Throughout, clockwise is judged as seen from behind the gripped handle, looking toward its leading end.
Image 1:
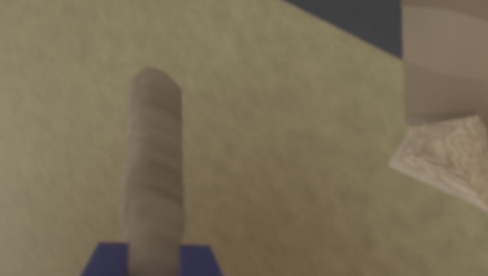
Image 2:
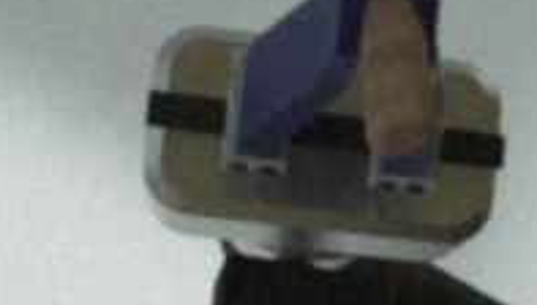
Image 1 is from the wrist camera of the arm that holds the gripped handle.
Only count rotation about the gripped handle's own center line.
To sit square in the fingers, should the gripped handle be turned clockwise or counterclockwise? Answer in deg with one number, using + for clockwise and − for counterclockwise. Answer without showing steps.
-30
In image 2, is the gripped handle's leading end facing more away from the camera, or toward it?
Toward
